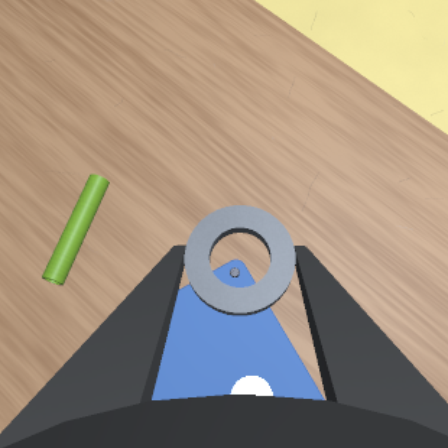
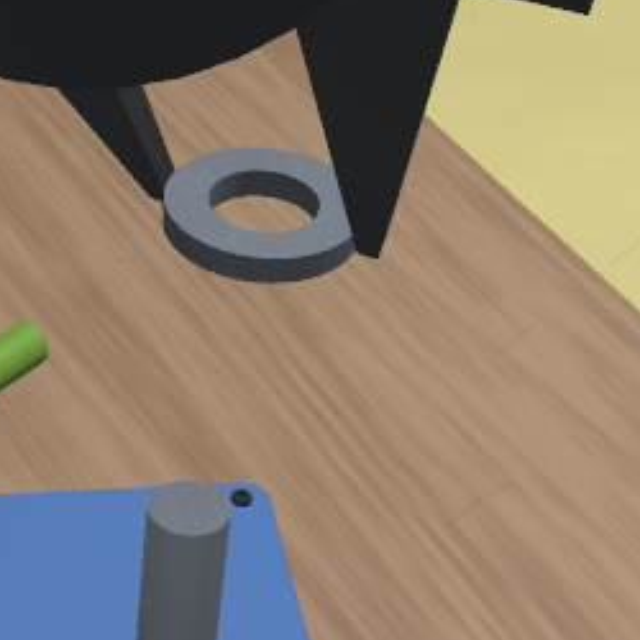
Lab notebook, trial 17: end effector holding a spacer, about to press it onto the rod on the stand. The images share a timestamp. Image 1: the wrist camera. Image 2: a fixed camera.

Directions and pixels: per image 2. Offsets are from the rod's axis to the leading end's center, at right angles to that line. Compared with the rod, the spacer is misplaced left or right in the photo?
Right
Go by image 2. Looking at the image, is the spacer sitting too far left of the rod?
No
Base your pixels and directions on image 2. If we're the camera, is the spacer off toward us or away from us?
away from us
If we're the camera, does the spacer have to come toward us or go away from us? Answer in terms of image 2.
toward us
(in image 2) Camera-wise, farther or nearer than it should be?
Farther
